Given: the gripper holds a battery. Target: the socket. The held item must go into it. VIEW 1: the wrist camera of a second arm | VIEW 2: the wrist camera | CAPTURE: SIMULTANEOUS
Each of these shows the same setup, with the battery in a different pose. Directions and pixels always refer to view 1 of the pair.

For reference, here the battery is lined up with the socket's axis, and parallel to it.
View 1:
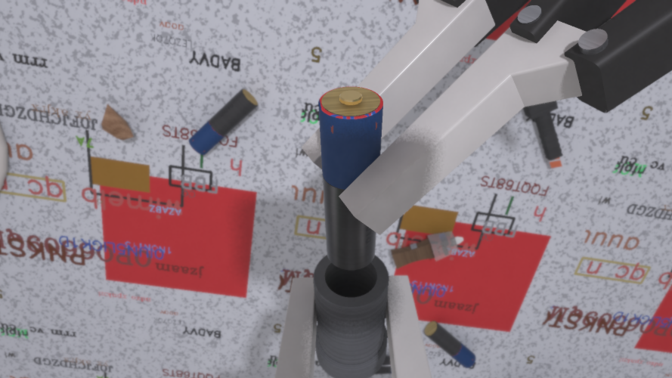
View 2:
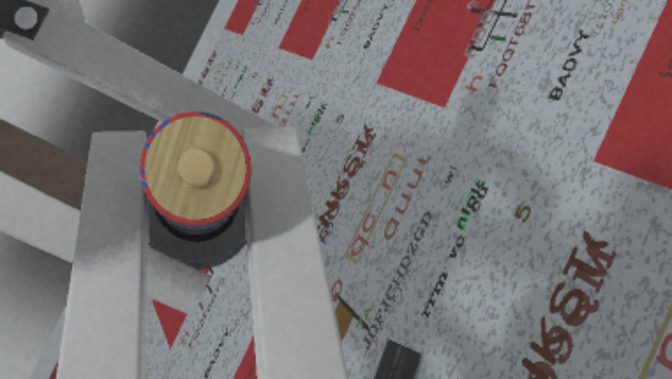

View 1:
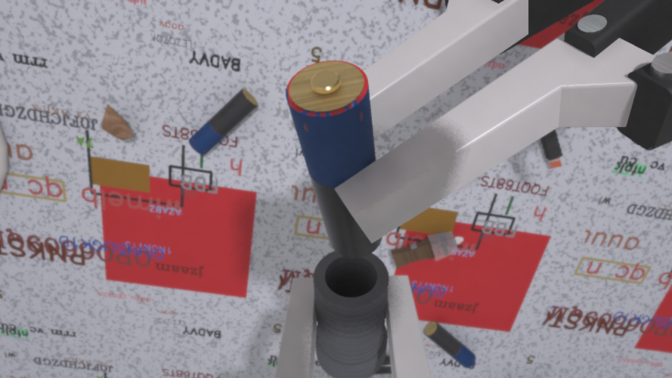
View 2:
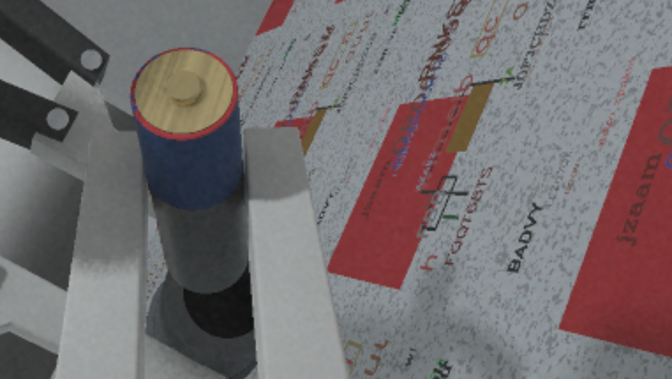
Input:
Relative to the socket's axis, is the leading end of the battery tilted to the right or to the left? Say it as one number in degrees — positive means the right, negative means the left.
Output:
6
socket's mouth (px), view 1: [350, 275]
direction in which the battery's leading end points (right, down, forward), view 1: [0.13, 0.59, 0.80]
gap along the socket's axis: 0.0251 m
